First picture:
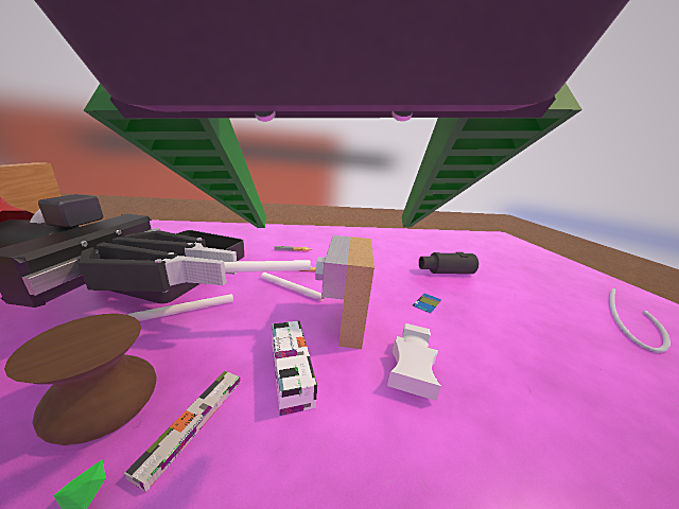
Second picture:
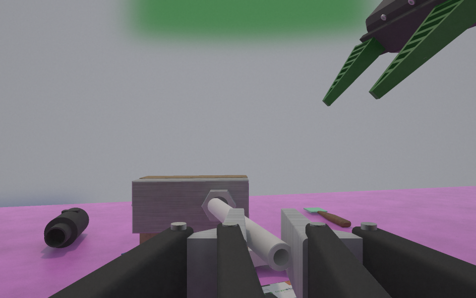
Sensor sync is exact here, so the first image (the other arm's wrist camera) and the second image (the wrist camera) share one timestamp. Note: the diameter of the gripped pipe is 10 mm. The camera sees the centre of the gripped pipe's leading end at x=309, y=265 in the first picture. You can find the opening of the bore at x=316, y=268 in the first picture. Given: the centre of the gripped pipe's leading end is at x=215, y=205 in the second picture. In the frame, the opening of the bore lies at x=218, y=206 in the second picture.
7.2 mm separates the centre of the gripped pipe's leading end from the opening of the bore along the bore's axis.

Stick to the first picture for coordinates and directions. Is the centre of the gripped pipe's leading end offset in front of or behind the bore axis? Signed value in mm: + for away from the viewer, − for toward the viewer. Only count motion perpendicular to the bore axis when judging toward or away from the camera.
1
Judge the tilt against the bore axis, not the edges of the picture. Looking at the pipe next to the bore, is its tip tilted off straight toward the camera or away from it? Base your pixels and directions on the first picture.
Its tip is tilted off away from the camera.
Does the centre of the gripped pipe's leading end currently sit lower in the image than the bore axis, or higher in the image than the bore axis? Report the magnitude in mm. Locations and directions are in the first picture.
2 mm higher
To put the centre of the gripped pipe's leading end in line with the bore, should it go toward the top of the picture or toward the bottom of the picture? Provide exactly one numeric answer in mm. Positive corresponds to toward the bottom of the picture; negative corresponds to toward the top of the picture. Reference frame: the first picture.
2
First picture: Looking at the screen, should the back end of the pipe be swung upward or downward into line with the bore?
upward
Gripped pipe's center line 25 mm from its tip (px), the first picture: x=284, y=265
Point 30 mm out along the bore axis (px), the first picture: x=286, y=264
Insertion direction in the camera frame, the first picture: [0.99, 0.11, -0.05]
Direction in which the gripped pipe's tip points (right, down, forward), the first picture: [0.98, -0.02, 0.18]
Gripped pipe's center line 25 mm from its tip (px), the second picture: x=225, y=213
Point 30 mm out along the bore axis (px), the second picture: x=217, y=214
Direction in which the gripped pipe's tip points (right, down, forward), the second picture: [-0.29, -0.01, 0.96]
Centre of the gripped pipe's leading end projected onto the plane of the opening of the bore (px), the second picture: x=215, y=204
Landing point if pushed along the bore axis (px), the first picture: x=317, y=266
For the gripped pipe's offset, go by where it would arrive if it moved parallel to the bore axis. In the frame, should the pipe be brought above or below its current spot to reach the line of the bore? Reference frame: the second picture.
Below
